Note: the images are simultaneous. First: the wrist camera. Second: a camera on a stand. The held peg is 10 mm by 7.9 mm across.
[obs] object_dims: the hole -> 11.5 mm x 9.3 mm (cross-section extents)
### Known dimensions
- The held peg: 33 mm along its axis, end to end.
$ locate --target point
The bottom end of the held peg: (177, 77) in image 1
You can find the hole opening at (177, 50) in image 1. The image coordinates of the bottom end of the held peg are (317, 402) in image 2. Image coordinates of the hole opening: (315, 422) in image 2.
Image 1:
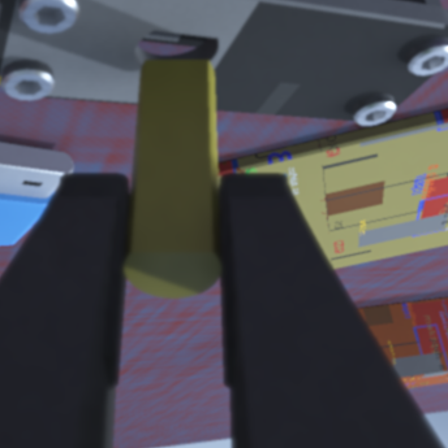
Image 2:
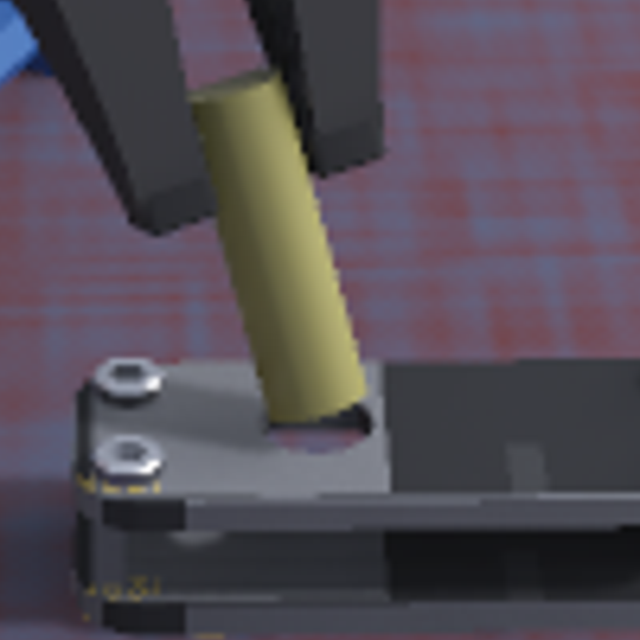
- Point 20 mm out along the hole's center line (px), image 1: (200, 183)
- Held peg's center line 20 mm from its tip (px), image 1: (174, 182)
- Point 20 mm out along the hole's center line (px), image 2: (317, 245)
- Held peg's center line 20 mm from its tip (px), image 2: (264, 211)
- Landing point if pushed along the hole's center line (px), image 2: (317, 430)
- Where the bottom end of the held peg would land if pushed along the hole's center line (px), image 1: (173, 57)

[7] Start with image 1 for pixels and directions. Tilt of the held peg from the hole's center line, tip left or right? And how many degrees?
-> 7° right

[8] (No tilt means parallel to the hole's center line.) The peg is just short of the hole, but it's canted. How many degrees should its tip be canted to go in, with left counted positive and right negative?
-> +7°

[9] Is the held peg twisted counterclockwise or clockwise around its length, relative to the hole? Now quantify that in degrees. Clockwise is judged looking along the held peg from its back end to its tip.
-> 20° counterclockwise

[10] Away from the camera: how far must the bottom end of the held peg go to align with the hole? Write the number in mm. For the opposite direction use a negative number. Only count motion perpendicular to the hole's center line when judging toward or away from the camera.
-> -1.4

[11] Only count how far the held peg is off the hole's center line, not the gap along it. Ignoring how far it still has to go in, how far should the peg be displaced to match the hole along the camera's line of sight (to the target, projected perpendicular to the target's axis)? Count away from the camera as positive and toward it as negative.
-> -1.4 mm

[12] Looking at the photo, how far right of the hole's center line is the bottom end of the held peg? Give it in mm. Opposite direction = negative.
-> -0.6

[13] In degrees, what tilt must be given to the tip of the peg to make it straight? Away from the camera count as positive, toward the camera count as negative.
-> -20°

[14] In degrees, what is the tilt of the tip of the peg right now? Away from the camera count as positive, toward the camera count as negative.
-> +20°

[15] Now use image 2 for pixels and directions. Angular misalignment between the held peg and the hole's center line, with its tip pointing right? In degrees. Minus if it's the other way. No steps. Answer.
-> +15

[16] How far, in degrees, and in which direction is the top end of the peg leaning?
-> 15° to the left
